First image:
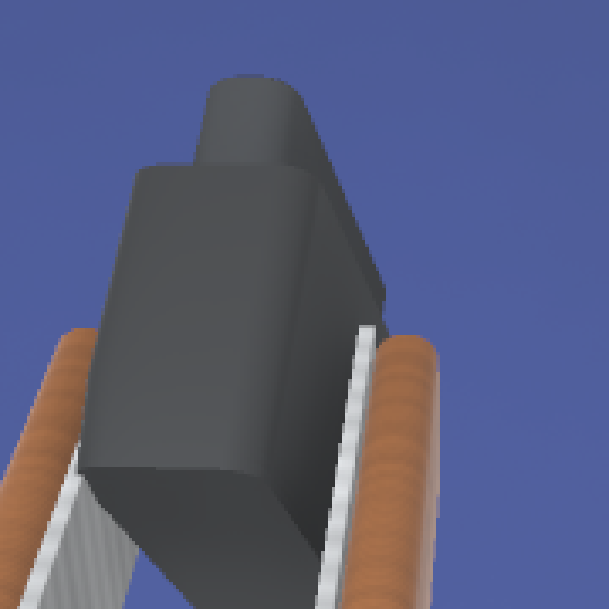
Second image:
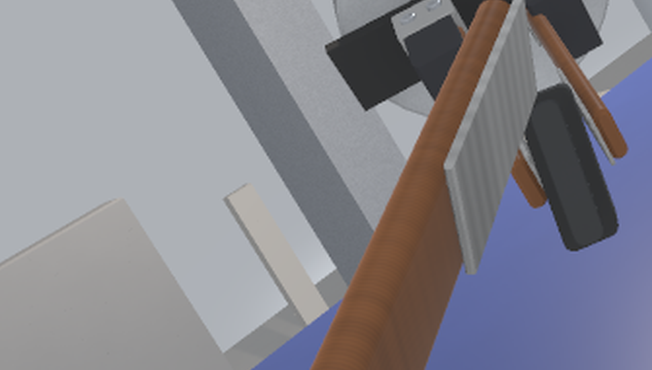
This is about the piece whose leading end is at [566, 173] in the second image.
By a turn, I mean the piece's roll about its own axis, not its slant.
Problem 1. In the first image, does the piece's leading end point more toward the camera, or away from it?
away
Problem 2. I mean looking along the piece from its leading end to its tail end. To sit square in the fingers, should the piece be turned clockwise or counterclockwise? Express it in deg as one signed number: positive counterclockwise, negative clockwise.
9
